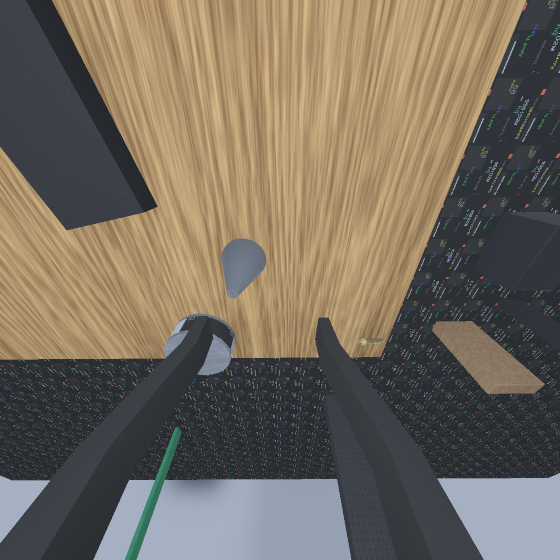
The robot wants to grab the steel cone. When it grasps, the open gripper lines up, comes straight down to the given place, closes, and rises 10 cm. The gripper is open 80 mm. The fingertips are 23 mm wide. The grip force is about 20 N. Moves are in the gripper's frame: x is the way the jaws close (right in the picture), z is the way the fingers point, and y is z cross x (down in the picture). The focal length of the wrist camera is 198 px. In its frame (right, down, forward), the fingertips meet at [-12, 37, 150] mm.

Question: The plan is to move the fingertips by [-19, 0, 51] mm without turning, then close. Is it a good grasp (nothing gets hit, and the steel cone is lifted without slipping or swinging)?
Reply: Yes.
